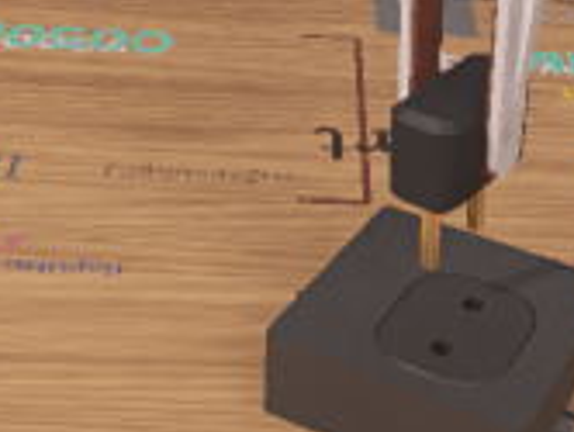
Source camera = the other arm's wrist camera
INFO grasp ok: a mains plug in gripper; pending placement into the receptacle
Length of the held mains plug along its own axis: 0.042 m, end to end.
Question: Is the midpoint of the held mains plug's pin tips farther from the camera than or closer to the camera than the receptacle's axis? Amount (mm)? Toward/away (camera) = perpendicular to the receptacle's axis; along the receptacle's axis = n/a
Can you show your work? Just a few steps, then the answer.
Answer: Lower end at (452, 245), receptacle at (457, 325)
Gap along the axis ≈ 15.2 mm
Pushed straight in, it lands at (444, 298)
Its miss has a component of 25.3 px farther from the camera
Scale that way ≈ 2.56 px/mm
Offset = 25.3 / 2.56 = 9.9 mm
So: 9.9 mm farther
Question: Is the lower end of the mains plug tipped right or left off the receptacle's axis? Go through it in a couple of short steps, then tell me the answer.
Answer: Lower end at (452, 245)
30 mm back along its center line: (459, 133)
If it were straight, that would be at (468, 132)
The difference has a component of 8.8 px left
At about 4.64 px/mm, that's 8.8 / 4.64 = 1.9 mm
Its tail end leans asin(1.9 / 30) = 4° that way, so its lower end points right
So: Right
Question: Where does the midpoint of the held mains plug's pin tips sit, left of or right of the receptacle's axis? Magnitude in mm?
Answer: 3.9 mm left
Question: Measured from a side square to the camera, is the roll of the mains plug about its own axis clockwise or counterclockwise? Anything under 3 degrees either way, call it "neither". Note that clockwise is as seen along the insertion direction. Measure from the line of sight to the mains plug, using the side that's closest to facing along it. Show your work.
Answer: Across its lower end, its midline runs from (444, 242) to (459, 249)
Square to the camera, that would run from (443, 245) to (461, 246)
So it's rolled about 31° clockwise
So: Clockwise
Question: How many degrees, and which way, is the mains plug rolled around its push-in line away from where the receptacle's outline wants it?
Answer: 10° clockwise.
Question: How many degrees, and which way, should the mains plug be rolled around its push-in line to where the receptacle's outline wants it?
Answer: 10° counterclockwise.
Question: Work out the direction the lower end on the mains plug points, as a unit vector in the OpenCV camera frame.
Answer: [0.00, 0.79, 0.62]
